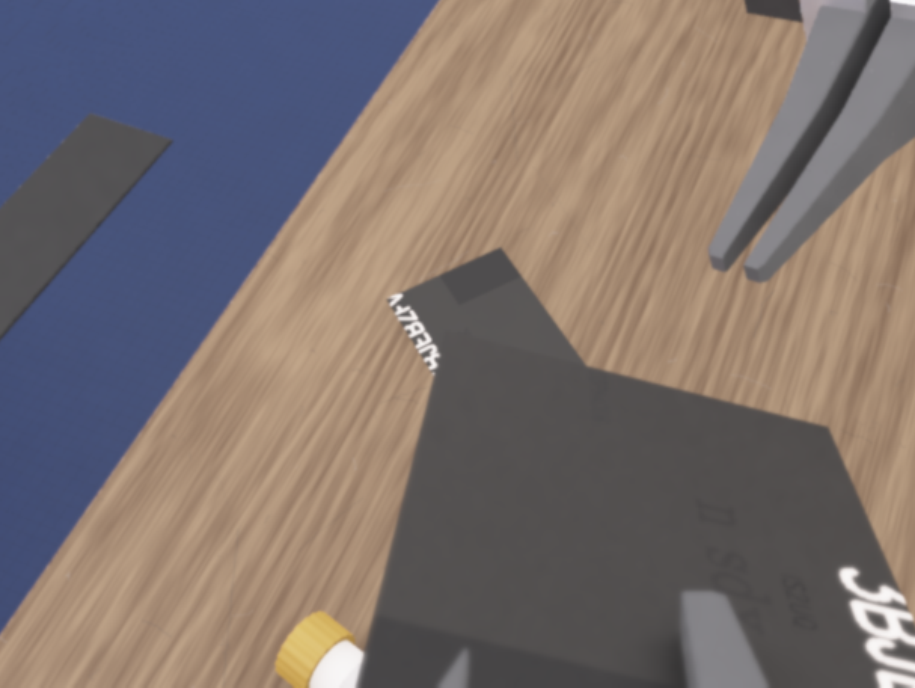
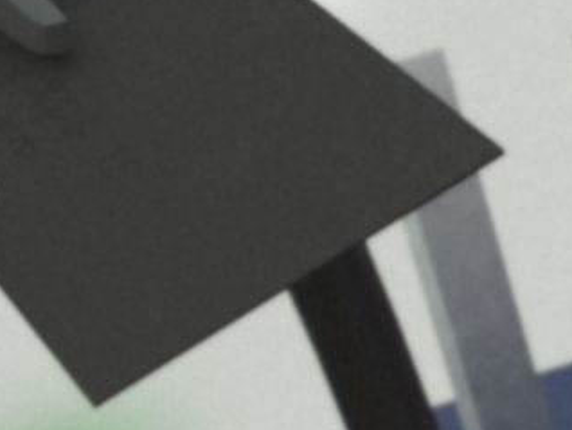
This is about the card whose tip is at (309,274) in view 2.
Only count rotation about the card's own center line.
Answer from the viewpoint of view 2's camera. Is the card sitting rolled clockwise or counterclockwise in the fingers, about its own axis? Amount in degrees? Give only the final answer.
16° counterclockwise
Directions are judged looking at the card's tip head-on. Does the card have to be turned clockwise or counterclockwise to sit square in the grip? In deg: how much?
16° clockwise
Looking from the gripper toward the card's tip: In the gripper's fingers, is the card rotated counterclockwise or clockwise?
clockwise
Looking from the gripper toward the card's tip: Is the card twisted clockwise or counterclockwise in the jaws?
clockwise
